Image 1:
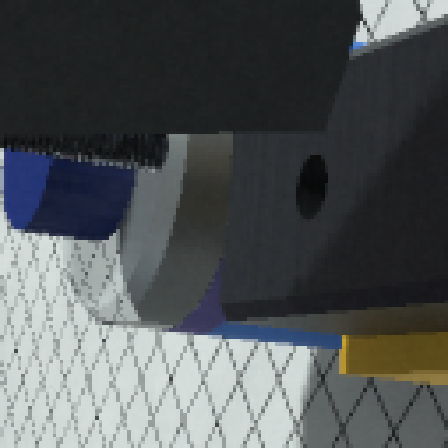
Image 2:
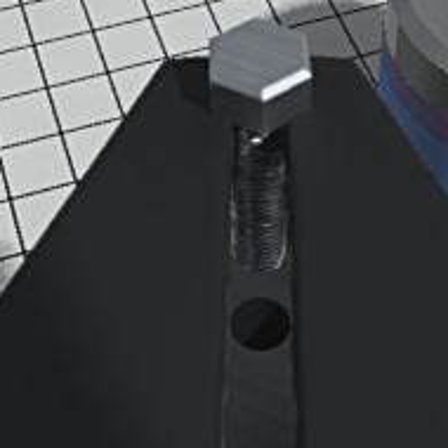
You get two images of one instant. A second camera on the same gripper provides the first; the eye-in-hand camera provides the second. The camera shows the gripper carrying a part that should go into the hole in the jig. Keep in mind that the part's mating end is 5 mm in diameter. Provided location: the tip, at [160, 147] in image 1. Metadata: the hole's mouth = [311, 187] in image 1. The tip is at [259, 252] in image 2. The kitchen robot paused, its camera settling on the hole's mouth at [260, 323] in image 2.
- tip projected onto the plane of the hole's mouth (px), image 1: [324, 173]

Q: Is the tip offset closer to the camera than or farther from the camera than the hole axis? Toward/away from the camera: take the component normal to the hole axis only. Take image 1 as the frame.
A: closer

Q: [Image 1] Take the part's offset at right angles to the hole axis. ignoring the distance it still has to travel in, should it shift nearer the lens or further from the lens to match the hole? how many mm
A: further from the lens, 2.3 mm
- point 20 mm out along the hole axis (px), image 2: [260, 212]
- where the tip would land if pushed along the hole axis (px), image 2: [259, 347]
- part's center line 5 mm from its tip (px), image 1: [110, 139]
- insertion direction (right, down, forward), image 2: [0.00, 0.68, 0.74]
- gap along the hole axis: 17.5 mm
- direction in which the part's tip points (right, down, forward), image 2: [0.00, 0.68, 0.74]
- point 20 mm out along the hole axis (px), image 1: [123, 158]
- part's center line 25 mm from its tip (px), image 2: [259, 73]
